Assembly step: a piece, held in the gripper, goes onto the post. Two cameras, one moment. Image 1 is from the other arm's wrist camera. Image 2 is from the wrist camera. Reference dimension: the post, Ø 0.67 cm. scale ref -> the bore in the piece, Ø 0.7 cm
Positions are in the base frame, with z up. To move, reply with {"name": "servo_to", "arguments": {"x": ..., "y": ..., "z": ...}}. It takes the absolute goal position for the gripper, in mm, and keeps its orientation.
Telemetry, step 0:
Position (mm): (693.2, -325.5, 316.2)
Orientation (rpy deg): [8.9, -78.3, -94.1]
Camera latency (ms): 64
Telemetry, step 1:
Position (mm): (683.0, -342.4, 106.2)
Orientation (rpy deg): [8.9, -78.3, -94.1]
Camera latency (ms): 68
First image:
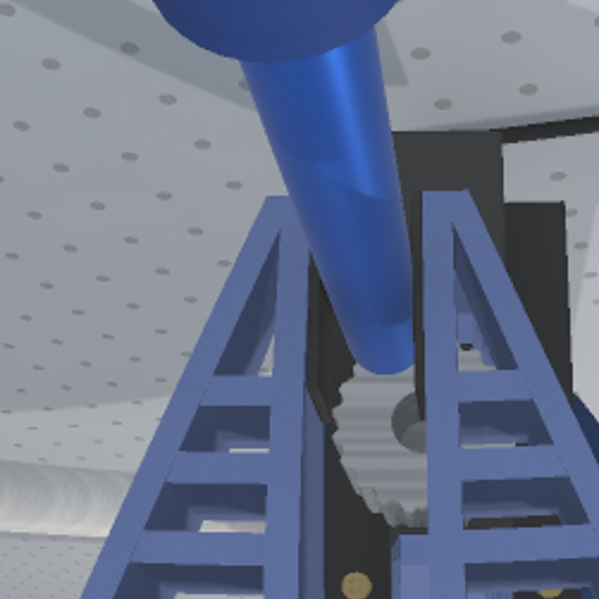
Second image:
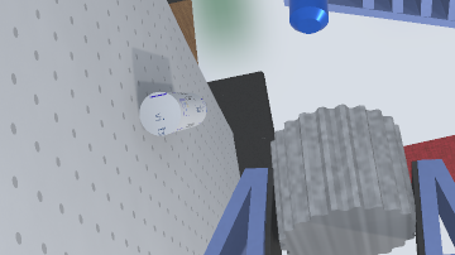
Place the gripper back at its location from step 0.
{"name": "servo_to", "arguments": {"x": 693.2, "y": -325.5, "z": 316.2}}

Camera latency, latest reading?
68 ms
